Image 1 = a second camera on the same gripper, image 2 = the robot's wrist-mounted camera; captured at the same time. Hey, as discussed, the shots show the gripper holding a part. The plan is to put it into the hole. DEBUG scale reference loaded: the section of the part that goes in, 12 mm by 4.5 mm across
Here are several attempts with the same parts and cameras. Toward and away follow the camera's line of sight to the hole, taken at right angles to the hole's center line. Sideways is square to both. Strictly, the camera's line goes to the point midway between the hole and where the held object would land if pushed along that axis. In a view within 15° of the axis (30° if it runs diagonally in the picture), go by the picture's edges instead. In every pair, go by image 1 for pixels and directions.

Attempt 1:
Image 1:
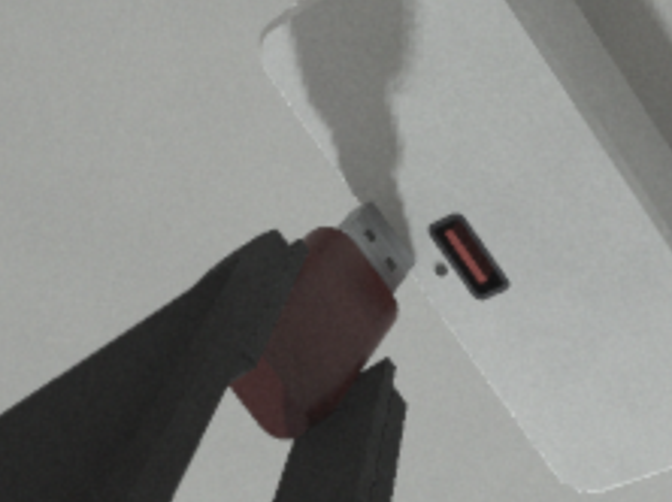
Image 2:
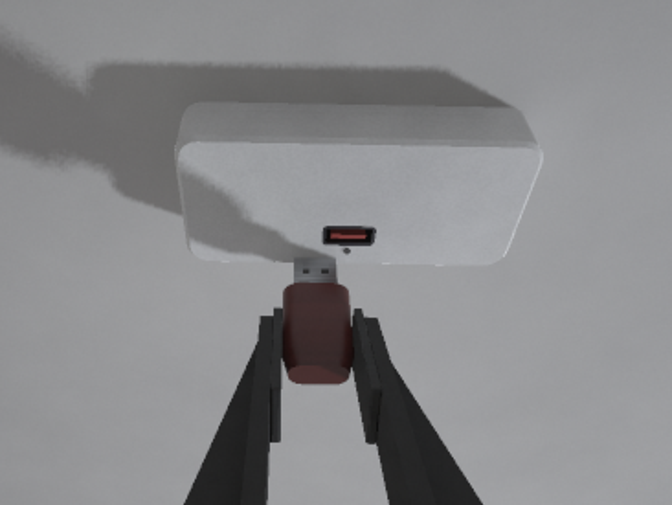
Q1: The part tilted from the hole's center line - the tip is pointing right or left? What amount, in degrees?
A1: 0°

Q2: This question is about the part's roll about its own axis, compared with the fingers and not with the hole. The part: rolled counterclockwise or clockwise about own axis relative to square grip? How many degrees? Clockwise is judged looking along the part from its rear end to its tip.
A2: 0°

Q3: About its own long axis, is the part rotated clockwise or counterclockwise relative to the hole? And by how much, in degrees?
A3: 0°

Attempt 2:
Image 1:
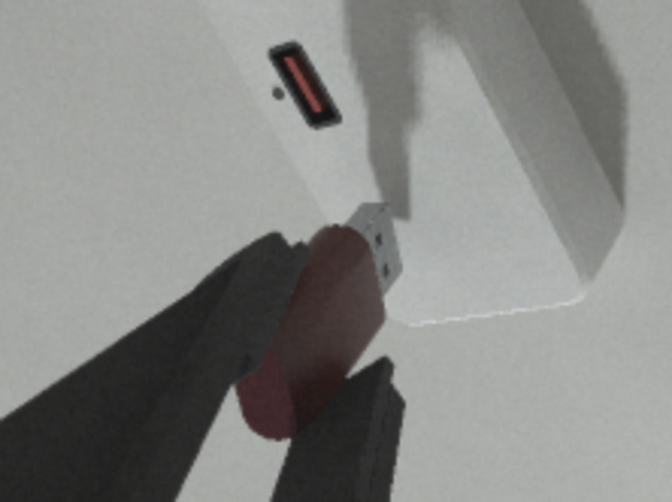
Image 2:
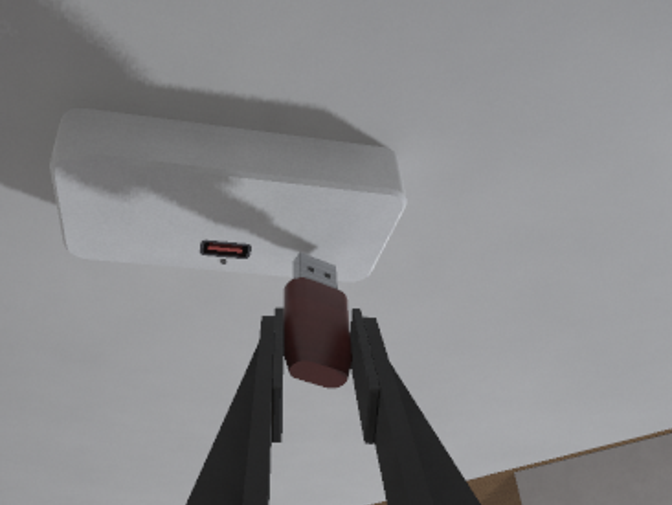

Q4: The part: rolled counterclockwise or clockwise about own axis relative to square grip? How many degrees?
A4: 26° clockwise

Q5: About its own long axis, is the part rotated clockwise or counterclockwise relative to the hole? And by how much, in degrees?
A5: 16° clockwise
